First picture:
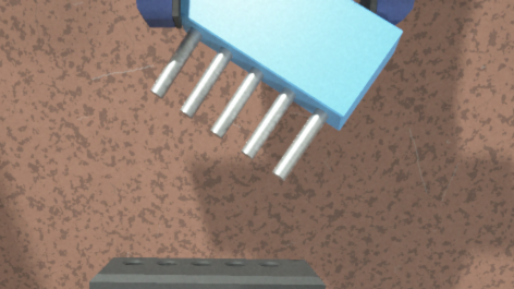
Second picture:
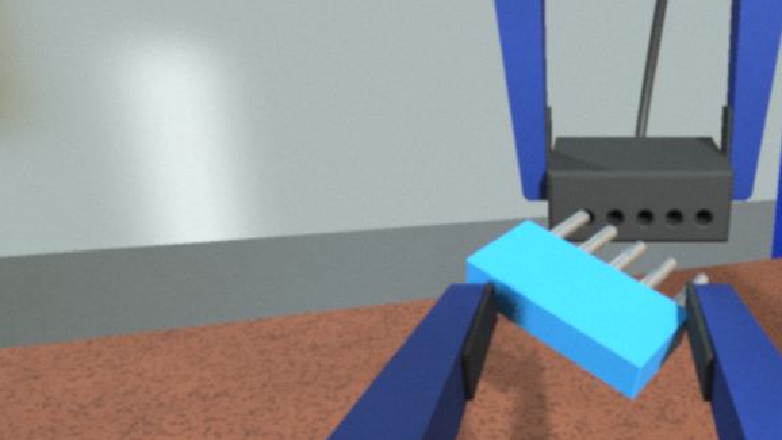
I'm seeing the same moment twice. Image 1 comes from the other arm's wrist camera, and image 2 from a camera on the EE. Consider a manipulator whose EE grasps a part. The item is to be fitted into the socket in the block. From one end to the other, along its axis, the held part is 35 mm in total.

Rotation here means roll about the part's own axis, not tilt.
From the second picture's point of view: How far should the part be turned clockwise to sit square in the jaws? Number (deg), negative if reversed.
-11
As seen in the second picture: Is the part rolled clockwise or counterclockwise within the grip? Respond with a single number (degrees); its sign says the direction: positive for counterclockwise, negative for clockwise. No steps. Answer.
-11
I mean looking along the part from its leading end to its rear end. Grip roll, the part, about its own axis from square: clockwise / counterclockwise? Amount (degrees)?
Counterclockwise, 11 deg
